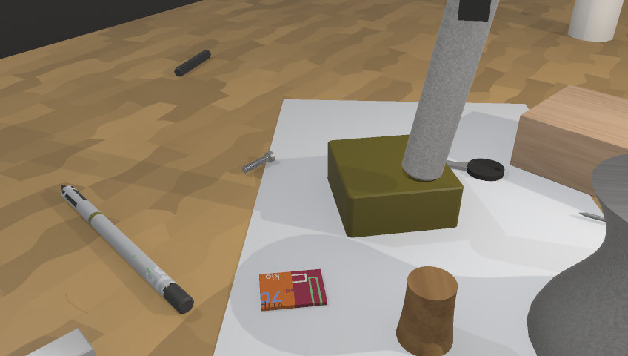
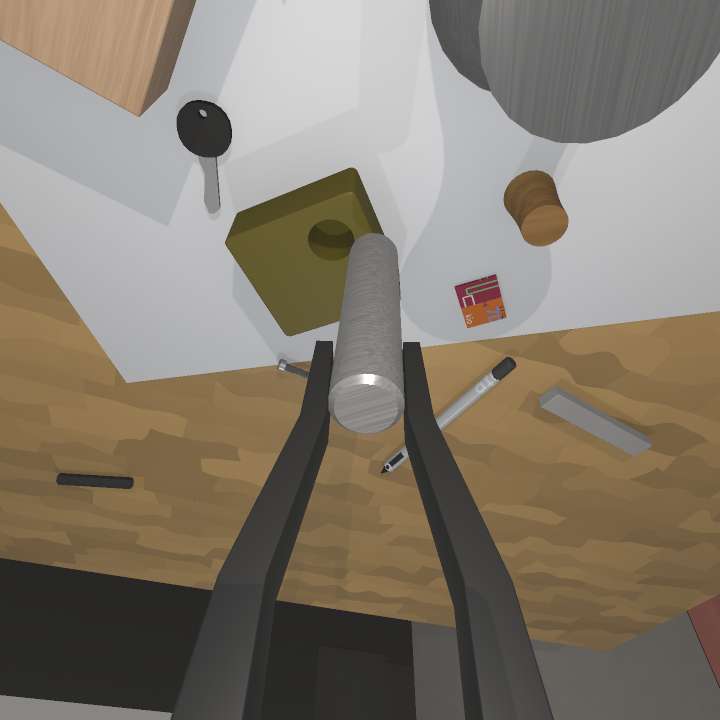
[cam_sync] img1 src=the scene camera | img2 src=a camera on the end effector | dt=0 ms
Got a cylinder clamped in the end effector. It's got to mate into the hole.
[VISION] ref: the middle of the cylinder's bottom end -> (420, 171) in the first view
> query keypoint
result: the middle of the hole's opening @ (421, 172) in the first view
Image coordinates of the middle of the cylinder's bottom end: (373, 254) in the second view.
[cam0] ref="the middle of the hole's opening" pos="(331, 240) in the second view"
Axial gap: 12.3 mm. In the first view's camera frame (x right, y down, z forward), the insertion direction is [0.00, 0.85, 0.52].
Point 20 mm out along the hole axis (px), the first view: (424, 141)
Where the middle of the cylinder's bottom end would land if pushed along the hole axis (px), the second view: (373, 241)

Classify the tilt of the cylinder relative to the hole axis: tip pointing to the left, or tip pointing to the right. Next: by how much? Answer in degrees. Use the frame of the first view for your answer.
9 deg left

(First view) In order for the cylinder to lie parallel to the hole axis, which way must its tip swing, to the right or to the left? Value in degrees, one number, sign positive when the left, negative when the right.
-9
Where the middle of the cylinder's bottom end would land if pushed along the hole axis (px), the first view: (418, 190)

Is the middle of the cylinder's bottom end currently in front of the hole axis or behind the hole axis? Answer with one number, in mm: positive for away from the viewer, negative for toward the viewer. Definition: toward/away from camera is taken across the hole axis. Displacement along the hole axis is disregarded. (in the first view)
-20.5
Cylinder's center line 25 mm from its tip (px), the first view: (433, 130)
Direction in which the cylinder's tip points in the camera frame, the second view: [0.04, -0.56, 0.83]
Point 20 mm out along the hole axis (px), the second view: (328, 263)
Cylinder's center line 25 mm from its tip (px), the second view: (372, 277)

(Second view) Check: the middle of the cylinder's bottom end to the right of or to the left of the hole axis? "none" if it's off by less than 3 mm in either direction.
Right

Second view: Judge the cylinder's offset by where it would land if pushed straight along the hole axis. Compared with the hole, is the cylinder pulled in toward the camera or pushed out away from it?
Pulled in

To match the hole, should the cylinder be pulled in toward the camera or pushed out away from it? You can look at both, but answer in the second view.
Pushed out
